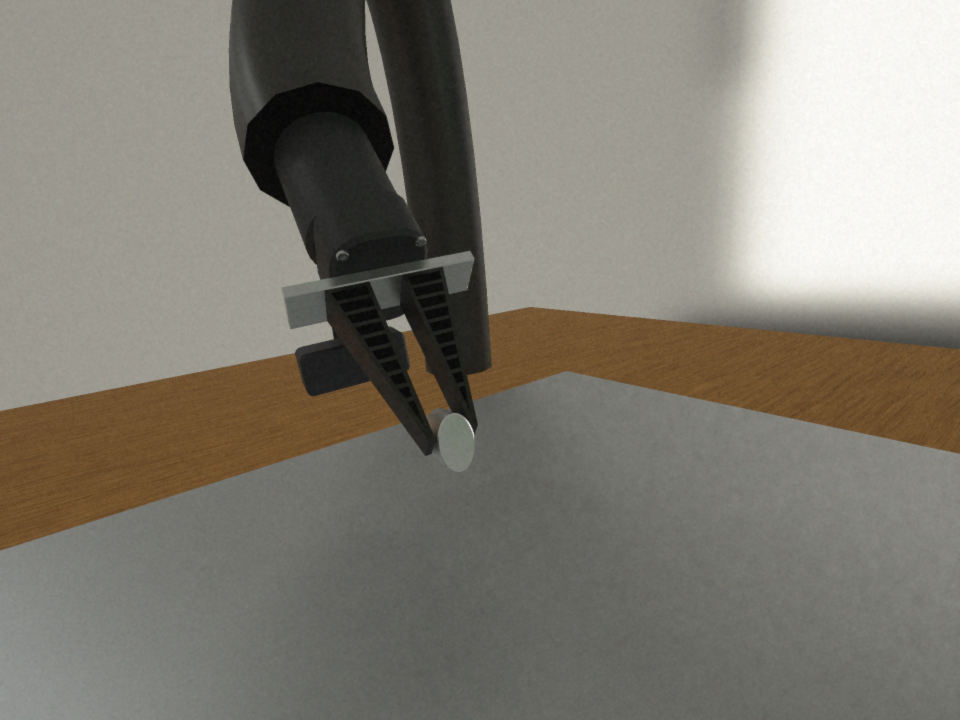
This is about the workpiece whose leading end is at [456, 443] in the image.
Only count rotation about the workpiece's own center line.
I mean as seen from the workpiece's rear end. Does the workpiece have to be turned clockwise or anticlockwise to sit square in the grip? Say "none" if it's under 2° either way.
clockwise

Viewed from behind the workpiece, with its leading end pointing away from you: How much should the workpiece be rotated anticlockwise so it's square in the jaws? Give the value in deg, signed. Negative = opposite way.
-7.7

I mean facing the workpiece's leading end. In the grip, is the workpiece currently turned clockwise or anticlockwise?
clockwise

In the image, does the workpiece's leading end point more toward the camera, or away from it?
toward
